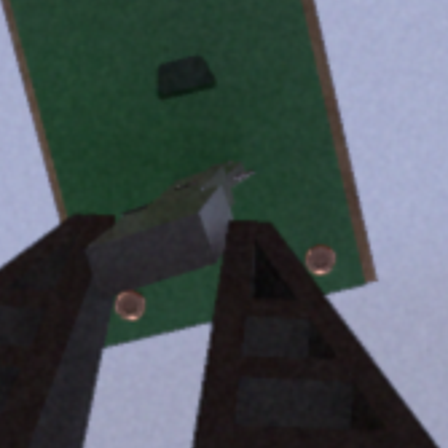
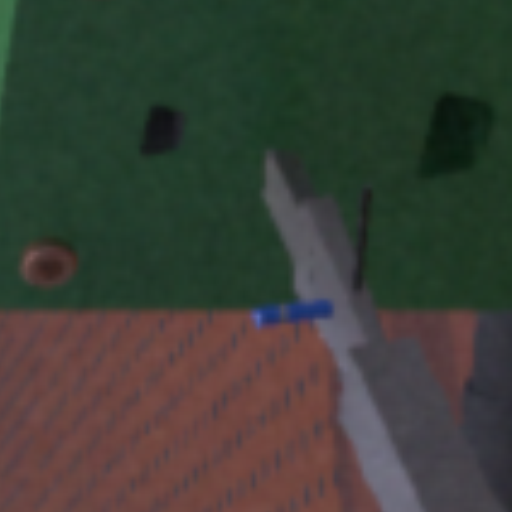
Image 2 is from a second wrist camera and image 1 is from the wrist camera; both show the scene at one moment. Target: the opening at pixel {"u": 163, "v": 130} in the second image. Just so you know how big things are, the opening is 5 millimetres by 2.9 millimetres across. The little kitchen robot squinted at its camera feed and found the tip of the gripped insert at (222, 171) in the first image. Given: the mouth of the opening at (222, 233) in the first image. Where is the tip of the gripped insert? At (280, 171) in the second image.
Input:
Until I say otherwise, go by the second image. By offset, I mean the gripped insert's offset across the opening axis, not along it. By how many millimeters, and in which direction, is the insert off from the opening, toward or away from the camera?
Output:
5 mm away from the camera
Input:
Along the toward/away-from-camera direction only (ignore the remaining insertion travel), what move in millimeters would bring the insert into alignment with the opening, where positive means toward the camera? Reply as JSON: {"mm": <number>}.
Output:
{"mm": 5}
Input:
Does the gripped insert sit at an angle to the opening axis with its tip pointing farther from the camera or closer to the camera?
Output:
farther
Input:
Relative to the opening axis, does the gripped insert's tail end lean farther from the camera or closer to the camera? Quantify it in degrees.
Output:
closer, 4°
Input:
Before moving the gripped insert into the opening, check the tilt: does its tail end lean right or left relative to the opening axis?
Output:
right
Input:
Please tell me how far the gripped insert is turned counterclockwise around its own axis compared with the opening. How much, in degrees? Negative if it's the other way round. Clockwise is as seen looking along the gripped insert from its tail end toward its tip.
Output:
5
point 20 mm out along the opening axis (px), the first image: (226, 267)
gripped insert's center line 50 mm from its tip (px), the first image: (175, 226)
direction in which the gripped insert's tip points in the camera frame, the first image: [0.07, -0.11, 0.99]
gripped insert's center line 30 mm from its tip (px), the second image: (413, 455)
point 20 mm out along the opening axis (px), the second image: (205, 332)
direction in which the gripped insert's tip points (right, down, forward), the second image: [-0.29, -0.45, 0.85]
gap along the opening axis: 2 mm
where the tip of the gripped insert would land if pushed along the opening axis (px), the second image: (276, 154)
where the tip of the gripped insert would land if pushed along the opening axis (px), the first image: (221, 169)
